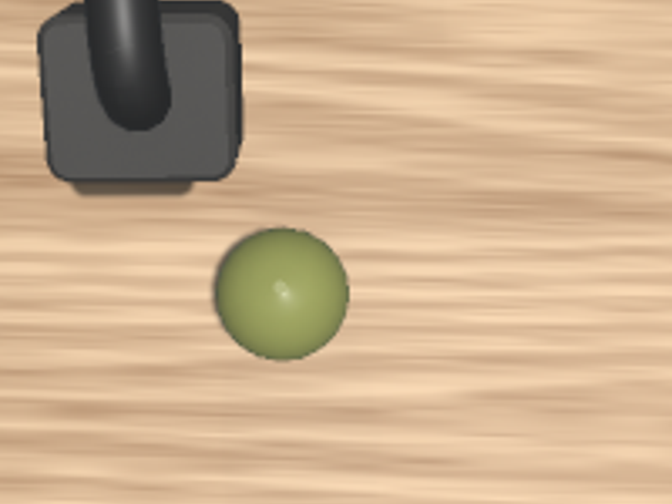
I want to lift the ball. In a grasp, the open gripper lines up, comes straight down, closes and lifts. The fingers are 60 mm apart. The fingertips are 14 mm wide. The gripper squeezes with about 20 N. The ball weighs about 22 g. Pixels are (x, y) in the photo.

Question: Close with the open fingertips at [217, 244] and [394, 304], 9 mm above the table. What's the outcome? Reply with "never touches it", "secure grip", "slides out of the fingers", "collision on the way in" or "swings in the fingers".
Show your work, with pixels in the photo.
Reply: Way in: clear.
The fingers overlap it by 32 mm from their tips.
Width at the pads: 40 mm
Once gripped, the pads press on it about 10° from head-on.
Weight: about 22 g
Center of mass: [282, 294], 9 mm horizontally from the middle of where it's gripped
The pads can hold that.
Answer: secure grip
